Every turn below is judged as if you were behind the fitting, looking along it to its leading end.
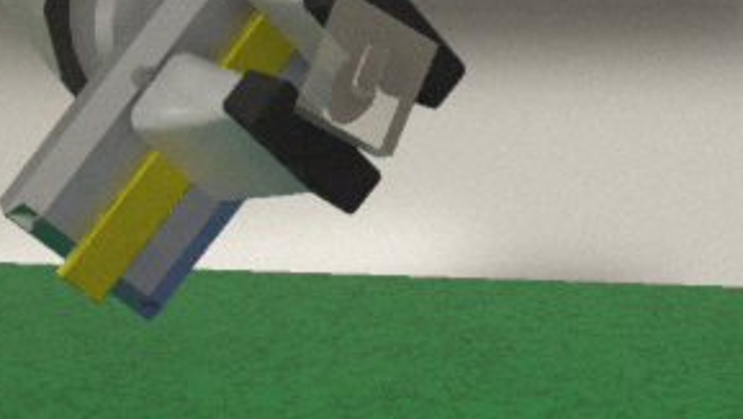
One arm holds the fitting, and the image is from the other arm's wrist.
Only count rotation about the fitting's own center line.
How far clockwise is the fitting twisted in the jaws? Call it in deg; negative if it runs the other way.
16
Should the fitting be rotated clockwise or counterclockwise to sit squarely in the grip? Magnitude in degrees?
counterclockwise, 16 degrees
